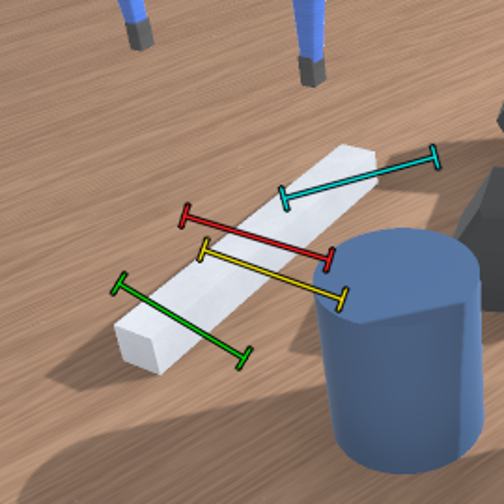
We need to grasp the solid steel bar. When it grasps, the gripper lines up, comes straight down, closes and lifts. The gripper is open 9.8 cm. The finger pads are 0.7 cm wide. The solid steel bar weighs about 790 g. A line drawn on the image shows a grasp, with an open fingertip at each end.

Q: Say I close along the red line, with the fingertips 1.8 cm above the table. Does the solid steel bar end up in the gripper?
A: Yes.
